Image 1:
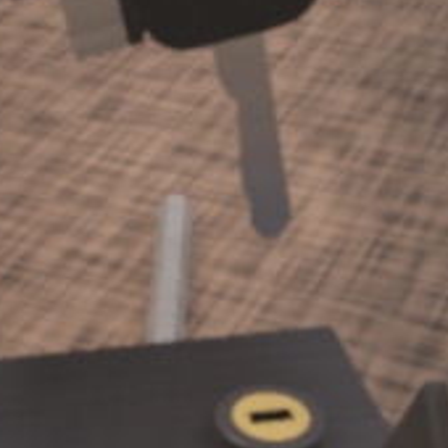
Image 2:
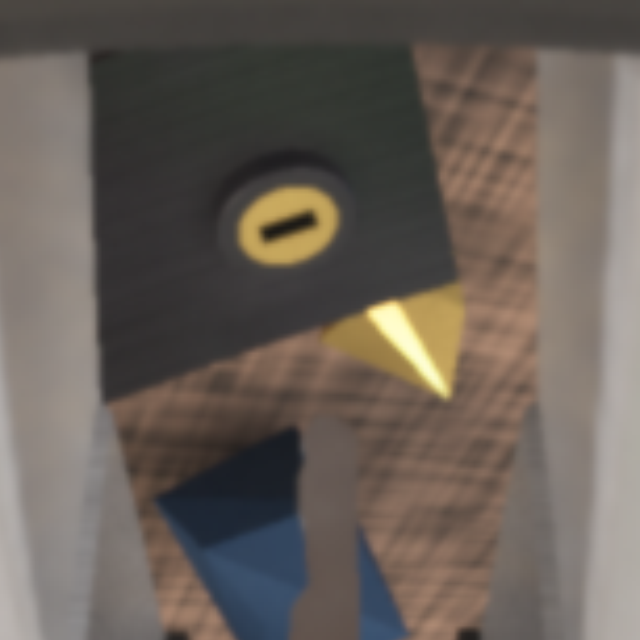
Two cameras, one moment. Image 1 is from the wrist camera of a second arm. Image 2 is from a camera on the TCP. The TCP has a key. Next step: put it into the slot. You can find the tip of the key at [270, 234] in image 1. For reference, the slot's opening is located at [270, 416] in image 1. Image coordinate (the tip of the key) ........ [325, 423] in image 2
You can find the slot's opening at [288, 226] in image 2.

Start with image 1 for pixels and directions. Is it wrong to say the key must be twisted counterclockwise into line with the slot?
No
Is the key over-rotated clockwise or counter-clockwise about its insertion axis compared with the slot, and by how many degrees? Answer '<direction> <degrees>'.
clockwise 12.1
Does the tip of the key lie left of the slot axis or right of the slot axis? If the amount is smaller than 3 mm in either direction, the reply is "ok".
left
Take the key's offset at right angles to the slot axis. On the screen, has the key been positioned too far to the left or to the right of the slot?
It has been positioned too far to the left.
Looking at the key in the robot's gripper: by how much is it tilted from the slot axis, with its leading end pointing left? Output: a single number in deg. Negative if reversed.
-14.5
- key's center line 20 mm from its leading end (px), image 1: [250, 113]
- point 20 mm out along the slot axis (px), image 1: [284, 318]
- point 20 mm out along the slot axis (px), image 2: [326, 327]
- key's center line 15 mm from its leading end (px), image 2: [324, 529]
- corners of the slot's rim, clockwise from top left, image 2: [257, 227], [313, 207], [319, 225], [263, 244]
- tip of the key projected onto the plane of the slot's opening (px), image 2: [259, 230]
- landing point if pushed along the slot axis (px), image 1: [247, 415]
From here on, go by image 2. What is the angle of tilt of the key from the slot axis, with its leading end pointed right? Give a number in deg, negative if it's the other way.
14.5
